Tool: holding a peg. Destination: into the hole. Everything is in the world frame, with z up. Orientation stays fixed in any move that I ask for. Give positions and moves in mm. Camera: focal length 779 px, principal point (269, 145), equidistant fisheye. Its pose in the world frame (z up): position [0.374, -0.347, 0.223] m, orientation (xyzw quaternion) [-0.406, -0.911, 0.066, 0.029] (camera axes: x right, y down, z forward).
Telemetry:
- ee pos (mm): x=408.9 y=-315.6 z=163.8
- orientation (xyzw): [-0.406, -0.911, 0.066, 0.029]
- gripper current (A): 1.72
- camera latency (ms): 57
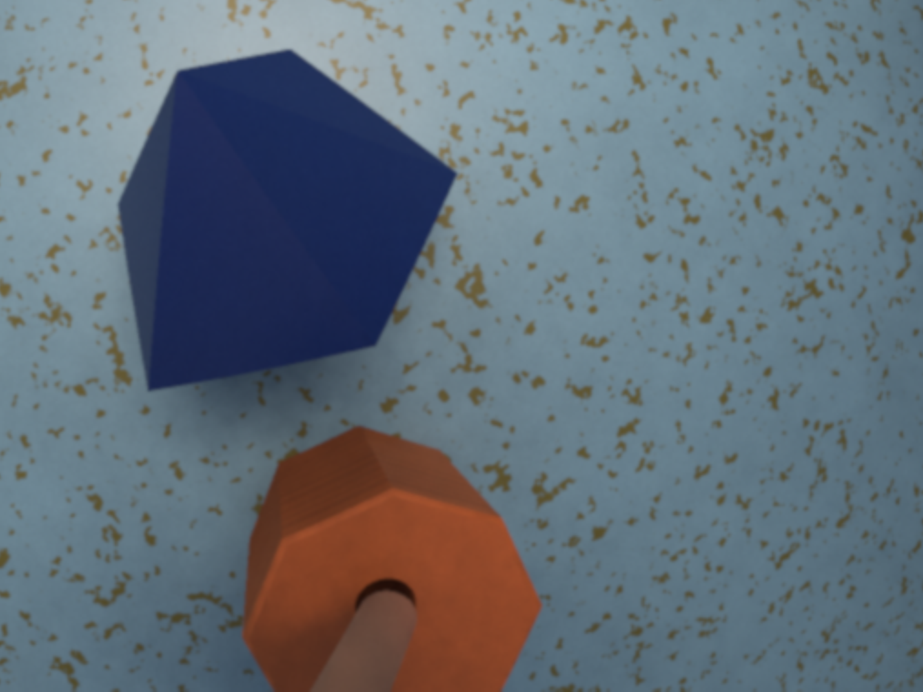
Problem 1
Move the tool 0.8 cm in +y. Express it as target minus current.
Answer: x=0.0 y=8.0 z=0.0
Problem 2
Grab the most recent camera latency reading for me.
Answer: 57 ms
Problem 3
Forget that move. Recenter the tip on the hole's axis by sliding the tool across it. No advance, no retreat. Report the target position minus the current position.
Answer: x=0.0 y=0.0 z=0.0
